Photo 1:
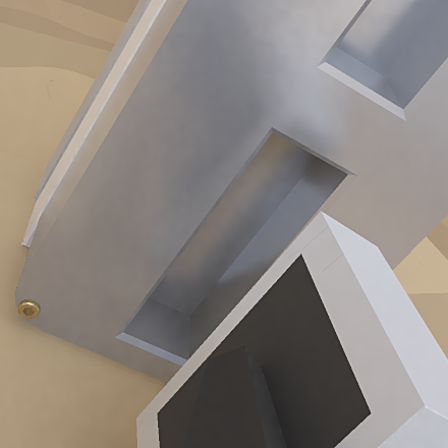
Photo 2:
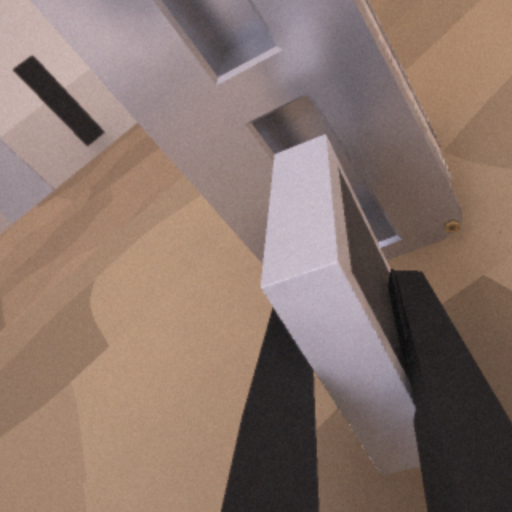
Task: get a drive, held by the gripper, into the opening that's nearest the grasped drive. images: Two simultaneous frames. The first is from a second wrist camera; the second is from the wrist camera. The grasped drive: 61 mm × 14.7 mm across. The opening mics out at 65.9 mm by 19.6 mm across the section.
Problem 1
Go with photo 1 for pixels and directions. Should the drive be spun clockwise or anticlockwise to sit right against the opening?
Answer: anticlockwise
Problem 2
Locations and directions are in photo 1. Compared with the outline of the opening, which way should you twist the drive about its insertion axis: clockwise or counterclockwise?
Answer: Twist it counterclockwise.
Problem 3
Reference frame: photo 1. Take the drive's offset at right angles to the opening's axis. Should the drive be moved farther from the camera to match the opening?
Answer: No
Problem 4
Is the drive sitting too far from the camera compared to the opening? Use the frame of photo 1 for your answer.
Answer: Yes
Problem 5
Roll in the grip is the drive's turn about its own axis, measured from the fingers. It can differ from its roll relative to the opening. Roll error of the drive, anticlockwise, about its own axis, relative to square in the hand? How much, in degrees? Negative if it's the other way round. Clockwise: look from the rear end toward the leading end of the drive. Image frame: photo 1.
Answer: +24
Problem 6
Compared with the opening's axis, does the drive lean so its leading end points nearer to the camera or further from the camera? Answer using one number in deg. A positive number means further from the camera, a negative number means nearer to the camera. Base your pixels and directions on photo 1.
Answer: +4
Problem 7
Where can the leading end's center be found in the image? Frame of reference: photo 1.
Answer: [249, 336]
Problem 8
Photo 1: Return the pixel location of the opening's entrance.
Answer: [226, 263]
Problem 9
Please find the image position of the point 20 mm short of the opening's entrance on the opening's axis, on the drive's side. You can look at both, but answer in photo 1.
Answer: [230, 323]
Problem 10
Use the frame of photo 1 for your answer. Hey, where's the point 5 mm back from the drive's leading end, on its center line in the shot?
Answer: [254, 353]
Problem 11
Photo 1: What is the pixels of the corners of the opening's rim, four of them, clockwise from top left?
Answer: [273, 135], [349, 177], [189, 364], [122, 336]
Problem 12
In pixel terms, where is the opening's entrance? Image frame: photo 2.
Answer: [330, 186]
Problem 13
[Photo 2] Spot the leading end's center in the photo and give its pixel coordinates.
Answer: [343, 230]
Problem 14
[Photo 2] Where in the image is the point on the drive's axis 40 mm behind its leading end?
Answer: [358, 346]
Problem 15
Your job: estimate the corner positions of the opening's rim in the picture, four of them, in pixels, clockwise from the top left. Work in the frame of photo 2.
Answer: [251, 125], [307, 97], [397, 238], [347, 257]
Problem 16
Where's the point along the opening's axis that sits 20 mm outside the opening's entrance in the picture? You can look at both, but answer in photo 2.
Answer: [334, 229]
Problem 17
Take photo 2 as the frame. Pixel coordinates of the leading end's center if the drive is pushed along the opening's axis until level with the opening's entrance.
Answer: [338, 179]
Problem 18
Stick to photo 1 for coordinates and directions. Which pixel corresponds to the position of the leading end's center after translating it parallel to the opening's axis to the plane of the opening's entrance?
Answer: [242, 265]
